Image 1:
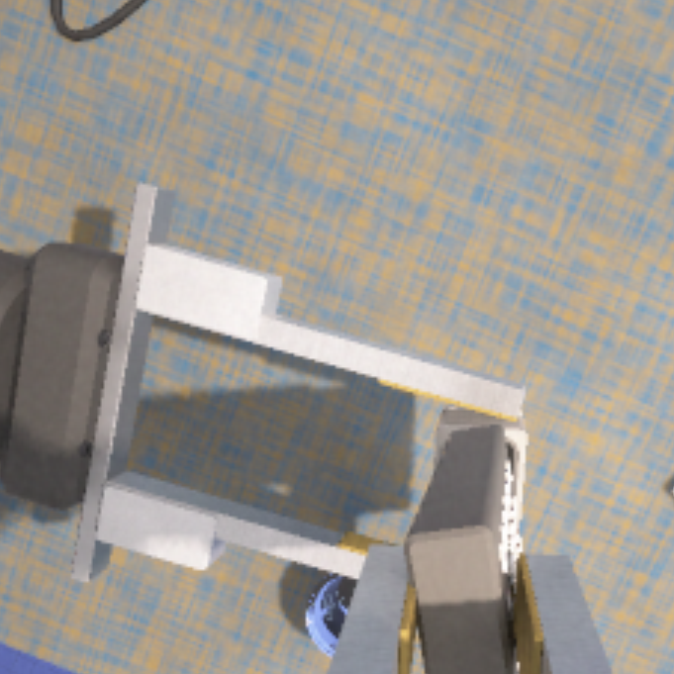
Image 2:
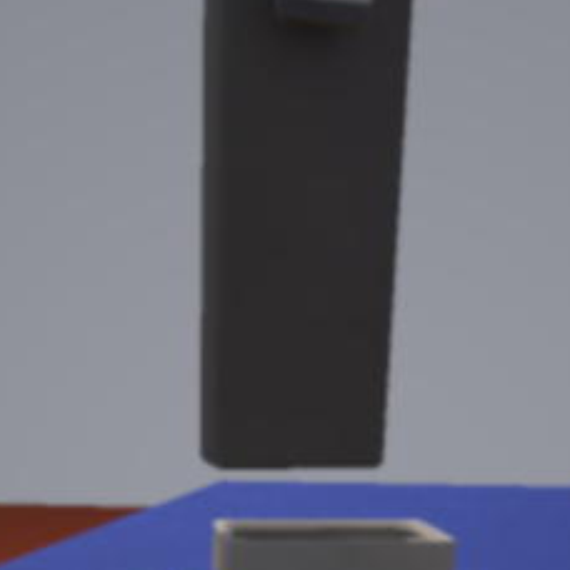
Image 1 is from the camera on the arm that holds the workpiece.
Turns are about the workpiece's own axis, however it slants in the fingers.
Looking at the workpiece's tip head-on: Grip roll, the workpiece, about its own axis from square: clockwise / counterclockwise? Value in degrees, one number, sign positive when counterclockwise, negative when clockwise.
-12
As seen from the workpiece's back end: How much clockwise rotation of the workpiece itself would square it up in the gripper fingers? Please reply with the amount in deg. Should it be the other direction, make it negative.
12
